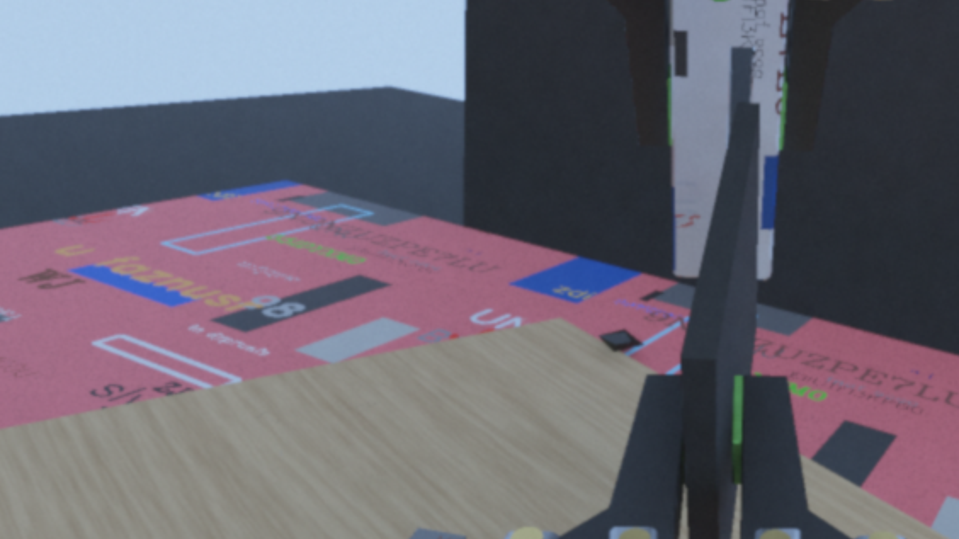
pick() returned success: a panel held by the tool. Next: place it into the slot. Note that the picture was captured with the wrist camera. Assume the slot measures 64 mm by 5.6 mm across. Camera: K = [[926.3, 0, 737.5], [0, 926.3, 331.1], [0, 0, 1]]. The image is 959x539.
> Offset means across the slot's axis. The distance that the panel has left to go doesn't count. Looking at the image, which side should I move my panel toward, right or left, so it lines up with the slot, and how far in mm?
Left, 2.9 mm
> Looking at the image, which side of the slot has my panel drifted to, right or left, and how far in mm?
Right, 2.9 mm
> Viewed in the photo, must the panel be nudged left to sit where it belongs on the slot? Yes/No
Yes
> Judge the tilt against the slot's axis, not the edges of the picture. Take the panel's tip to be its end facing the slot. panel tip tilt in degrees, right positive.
4
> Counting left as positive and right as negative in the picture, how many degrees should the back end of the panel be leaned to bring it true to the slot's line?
-4°
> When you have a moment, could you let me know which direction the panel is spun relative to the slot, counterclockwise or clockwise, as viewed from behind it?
Counterclockwise
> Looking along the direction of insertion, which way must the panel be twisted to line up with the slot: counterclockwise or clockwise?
clockwise
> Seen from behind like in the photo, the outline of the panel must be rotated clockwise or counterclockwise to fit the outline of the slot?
clockwise
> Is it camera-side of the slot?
No.
